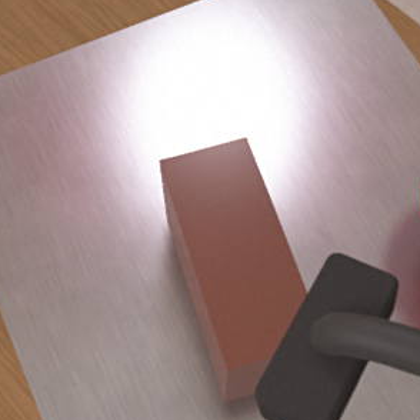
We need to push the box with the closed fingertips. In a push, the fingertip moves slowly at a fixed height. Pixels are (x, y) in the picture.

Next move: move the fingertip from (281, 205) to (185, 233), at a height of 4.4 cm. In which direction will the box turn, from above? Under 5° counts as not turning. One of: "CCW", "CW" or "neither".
CCW
